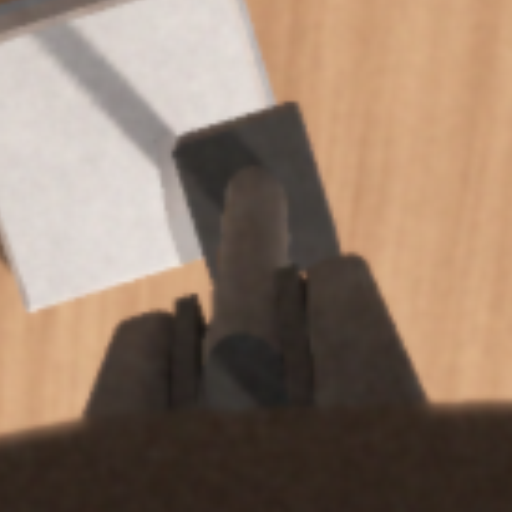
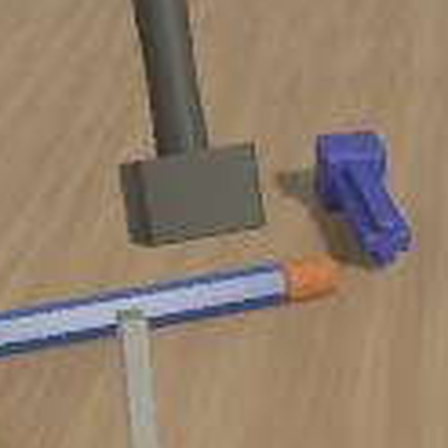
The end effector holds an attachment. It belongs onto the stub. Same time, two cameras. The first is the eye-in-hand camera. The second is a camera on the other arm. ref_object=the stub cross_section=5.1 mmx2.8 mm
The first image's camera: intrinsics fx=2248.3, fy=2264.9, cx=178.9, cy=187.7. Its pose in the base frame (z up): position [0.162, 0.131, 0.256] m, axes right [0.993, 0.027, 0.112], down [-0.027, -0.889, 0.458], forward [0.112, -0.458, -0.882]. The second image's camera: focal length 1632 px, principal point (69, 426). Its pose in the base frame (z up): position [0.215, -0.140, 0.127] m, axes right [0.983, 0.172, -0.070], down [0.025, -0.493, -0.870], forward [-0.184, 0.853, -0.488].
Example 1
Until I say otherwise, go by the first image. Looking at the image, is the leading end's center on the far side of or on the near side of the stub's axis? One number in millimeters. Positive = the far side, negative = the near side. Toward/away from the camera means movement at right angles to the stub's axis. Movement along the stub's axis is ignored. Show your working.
The first image: leading end at (257, 189), stub at (185, 238)
The second image: leading end at (195, 235), stub at (130, 314)
Let g be the gap along the axis, d the offset away from the first image's camera, and s the offset to the right in the first image
s ≈ 8.4 mm
In the first image it looks -3.5 mm out along the axis: 0.3 g + 0.95 d - 0.06 s = -3.5
In the second image it looks 8.0 mm out along the axis: 0.97 g - 0.23 d + 0.02 s = 8.0
Solving: g = 6.8 mm, d = -5.3 mm
So: -5.3

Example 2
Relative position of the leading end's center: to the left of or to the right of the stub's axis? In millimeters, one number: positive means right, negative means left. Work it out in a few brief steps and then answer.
Leading end at (257, 189), stub at (185, 238)
Gap along the axis ≈ 6.8 mm
Pushed straight on, it lands at (252, 171)
Its miss has a component of 80.2 px right
Scale that way ≈ 9.56 px/mm
Offset = 80.2 / 9.56 = 8.4 mm
So: +8.4

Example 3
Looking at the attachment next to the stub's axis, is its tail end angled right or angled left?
Left

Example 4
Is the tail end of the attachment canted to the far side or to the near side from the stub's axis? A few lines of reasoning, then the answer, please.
Leading end at (257, 189)
50 mm back along its center line: (252, 285)
If it were straight, that would be at (310, 360)
The difference has a component of 84.5 px to the near side
At about 11.91 px/mm, that's 84.5 / 11.91 = 7.1 mm
Its tail end leans asin(7.1 / 50) = 8° that way, so its leading end points to the far side
So: Near side
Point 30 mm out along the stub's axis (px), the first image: (203, 334)
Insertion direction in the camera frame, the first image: [-0.05, -0.27, 0.96]
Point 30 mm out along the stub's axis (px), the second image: (105, 32)
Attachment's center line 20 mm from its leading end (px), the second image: (167, 53)
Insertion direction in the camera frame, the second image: [0.10, 0.95, 0.29]
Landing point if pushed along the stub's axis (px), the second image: (200, 295)
